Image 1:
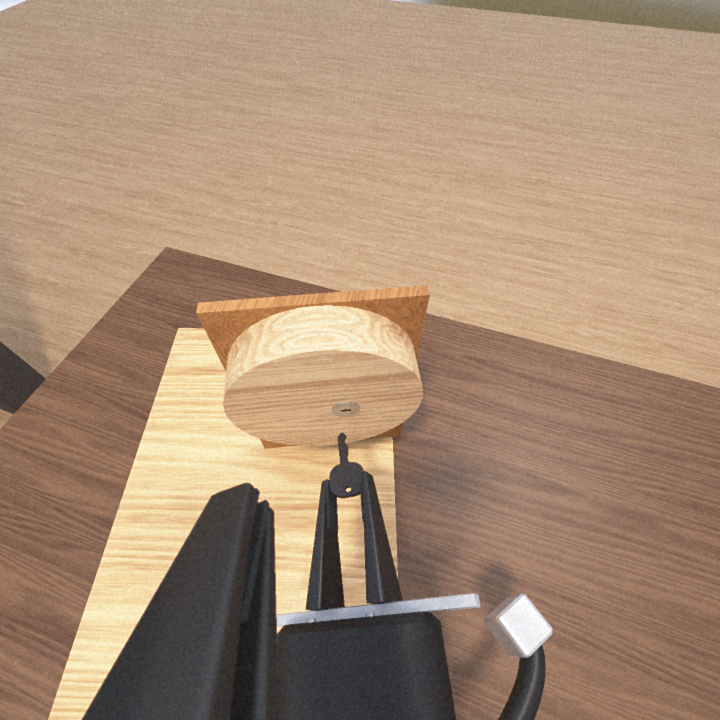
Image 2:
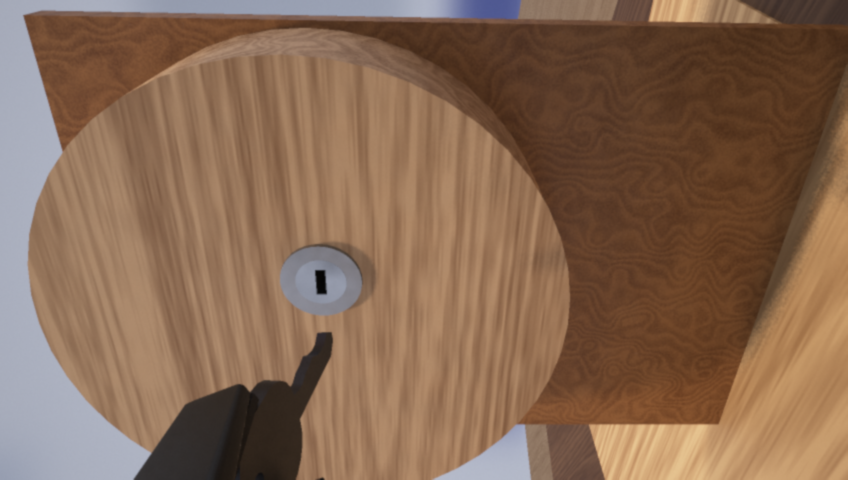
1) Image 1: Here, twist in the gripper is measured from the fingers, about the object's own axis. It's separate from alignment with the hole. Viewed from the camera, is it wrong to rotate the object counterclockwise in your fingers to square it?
No
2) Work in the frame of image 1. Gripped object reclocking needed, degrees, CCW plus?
+18°
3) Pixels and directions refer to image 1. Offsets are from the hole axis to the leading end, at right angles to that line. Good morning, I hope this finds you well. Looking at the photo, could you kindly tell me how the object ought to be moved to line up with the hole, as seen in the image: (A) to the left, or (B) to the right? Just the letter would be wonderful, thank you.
B
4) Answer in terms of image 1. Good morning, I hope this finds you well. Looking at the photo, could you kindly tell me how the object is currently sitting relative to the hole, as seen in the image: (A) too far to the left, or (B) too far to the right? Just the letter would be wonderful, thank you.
A
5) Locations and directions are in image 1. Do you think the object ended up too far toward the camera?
No
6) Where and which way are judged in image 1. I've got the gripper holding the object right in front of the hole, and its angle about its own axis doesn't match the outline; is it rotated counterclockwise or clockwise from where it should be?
It's rotated 7° counterclockwise from where it should be.
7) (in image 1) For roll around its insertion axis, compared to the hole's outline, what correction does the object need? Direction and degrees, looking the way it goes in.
Clockwise 7°
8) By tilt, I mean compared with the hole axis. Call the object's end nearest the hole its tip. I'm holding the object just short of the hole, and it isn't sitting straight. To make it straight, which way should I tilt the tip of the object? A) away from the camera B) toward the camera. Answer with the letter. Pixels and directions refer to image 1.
B
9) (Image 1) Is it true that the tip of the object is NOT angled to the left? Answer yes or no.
no
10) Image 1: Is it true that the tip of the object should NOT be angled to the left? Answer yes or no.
yes
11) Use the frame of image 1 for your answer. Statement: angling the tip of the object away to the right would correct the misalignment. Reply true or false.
true
